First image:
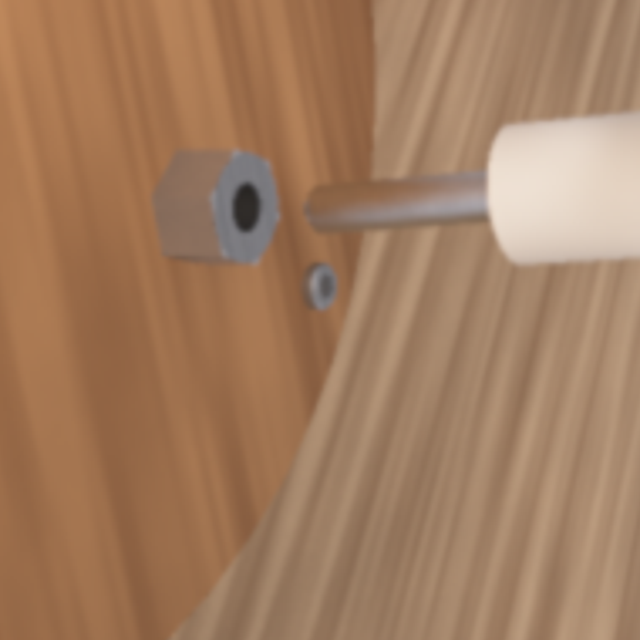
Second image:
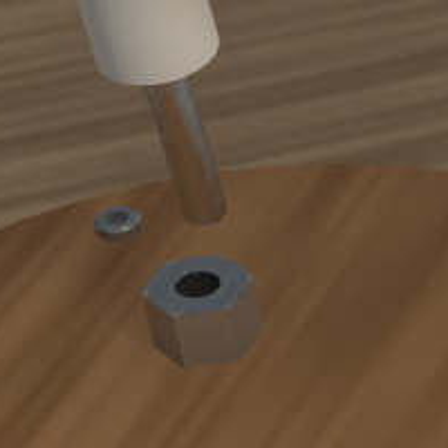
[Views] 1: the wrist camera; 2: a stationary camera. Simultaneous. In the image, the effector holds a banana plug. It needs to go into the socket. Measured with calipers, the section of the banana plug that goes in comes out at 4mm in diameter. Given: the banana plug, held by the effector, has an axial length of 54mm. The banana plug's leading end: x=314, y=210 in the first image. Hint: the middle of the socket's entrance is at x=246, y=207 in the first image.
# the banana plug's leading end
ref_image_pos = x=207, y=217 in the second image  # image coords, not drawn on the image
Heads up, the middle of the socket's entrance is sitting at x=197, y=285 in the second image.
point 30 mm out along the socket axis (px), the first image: x=570, y=210
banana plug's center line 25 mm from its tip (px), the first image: x=602, y=187
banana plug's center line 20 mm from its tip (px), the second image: x=152, y=31
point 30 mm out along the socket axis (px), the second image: x=140, y=2
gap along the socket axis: 9 mm
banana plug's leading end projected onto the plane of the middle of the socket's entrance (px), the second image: x=222, y=295
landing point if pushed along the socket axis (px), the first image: x=224, y=209

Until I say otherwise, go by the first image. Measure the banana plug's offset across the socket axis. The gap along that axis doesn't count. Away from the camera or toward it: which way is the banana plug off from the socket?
toward

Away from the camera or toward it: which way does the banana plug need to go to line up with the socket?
away

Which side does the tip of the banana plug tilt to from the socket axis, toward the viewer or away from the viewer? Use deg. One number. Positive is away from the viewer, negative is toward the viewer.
-1.5

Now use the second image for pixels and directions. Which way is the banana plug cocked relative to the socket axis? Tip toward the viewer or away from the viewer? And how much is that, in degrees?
away, 1.4°
